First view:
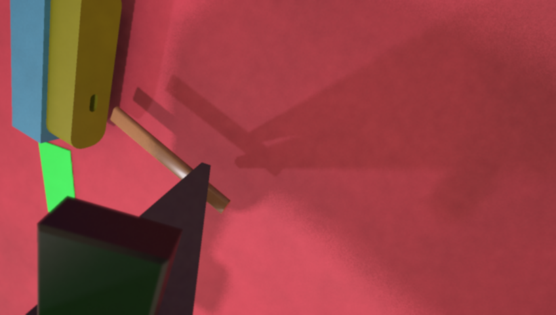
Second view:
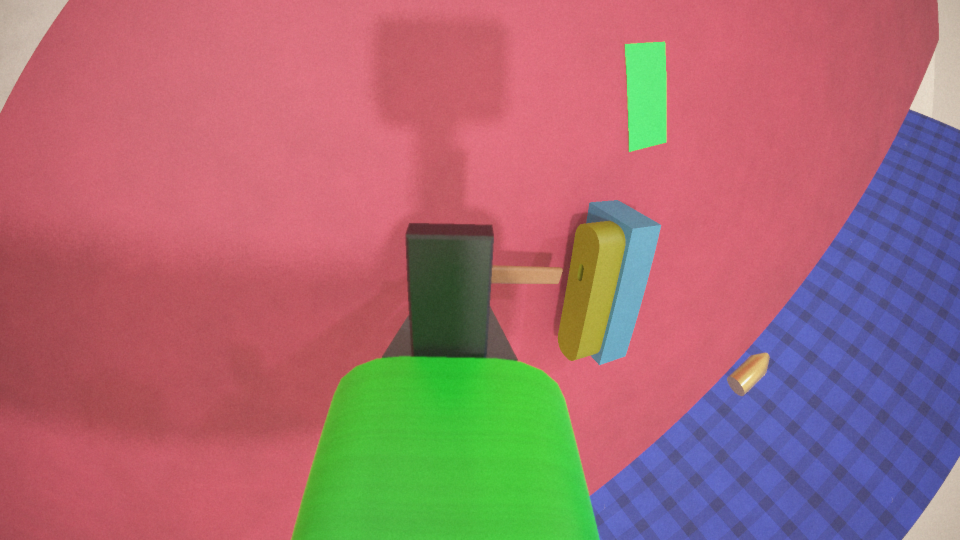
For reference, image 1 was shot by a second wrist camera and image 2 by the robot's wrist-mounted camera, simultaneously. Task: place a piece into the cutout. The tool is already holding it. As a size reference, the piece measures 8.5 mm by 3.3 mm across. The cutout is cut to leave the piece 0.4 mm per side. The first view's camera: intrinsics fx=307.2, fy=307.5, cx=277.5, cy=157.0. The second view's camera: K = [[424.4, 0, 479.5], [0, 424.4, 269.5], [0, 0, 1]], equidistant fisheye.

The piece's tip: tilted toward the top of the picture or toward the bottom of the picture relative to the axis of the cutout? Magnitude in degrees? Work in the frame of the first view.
up, 10.0 degrees

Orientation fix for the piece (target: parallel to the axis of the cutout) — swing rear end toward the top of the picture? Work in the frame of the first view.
yes

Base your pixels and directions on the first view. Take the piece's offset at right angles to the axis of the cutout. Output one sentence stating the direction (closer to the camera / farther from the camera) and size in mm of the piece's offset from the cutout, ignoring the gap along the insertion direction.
The piece is 0.8 mm farther from the camera.

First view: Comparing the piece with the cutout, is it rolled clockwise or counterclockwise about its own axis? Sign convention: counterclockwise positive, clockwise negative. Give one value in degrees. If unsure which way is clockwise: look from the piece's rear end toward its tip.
1.5

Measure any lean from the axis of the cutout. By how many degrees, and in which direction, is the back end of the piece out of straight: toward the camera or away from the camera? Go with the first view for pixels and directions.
5.9°, away from the camera

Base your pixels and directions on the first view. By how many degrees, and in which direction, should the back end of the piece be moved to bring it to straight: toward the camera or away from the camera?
5.9°, toward the camera
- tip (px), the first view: (114, 113)
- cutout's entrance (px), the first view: (93, 103)
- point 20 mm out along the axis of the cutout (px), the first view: (126, 121)
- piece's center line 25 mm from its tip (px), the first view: (153, 146)
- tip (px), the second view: (558, 275)
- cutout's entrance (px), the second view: (580, 272)
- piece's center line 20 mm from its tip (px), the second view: (523, 275)
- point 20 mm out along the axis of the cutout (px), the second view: (545, 279)
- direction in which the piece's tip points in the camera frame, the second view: [0.89, 0.02, 0.46]
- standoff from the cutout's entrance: 12.1 mm
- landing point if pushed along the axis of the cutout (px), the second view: (579, 271)
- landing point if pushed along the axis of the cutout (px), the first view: (95, 102)

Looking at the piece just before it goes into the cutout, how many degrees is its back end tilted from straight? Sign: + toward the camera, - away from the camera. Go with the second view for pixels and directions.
+7.2°
